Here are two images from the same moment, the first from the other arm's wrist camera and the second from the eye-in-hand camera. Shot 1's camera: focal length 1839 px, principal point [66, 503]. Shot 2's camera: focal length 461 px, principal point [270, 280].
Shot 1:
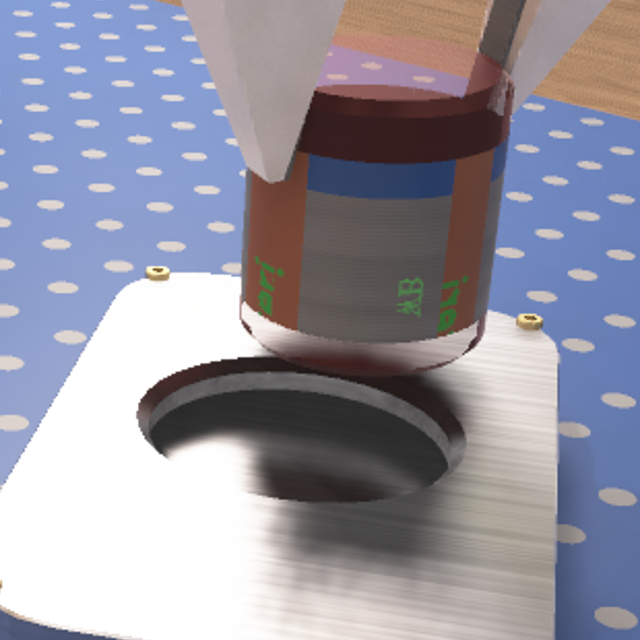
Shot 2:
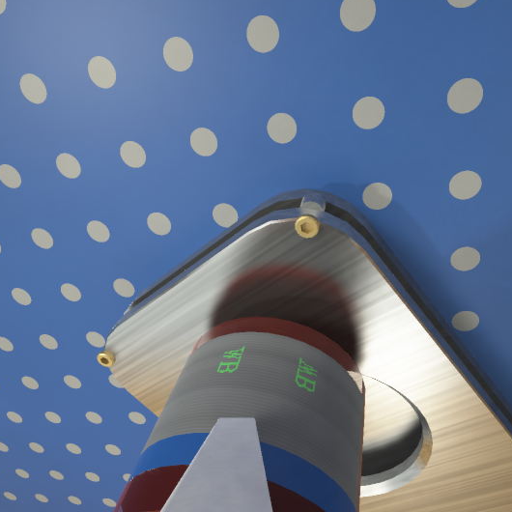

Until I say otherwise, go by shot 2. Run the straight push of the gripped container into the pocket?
Not yet. Swing the gripped container's tail end 2 deg nearer to the camera, pivoting on its leading end. Shift the gripped container 15.3 mm to the right and 23.6 mm further from the camera. Then slide it straight in.
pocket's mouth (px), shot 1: [300, 423]
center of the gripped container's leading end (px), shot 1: [359, 330]
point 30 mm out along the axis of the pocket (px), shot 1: [321, 240]
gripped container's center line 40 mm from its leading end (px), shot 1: [380, 92]
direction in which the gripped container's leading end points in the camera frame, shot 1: [0.00, 0.87, 0.49]
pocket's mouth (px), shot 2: [330, 439]
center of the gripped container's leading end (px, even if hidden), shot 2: [276, 379]
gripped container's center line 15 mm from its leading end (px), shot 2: [261, 434]
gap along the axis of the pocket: 5.3 mm
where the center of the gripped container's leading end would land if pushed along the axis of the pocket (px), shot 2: [280, 363]
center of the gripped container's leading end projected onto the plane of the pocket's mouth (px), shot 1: [356, 359]
